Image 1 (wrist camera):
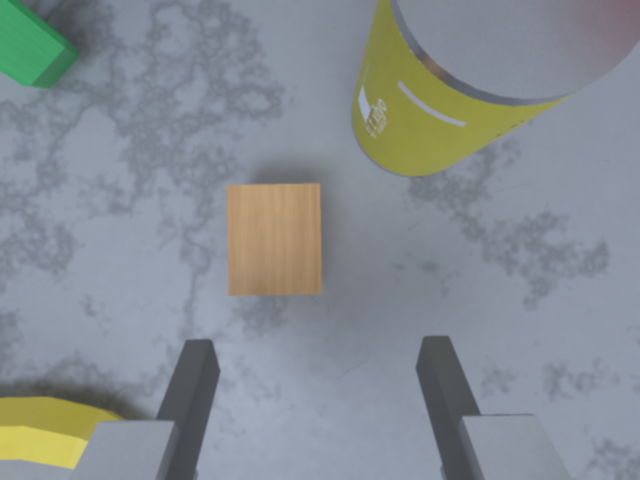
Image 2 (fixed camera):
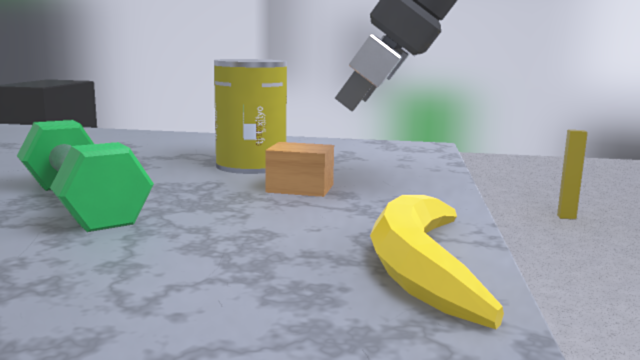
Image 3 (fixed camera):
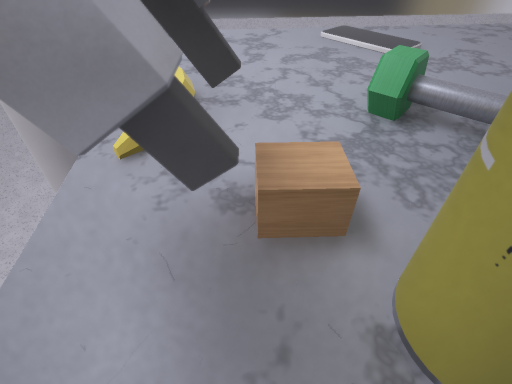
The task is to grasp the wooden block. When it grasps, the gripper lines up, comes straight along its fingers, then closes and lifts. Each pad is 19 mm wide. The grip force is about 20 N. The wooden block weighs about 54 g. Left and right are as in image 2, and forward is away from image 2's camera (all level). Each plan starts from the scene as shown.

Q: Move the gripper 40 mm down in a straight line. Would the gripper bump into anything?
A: No.

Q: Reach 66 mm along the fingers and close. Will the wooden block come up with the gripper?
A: No

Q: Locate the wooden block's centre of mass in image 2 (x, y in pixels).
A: (300, 168)
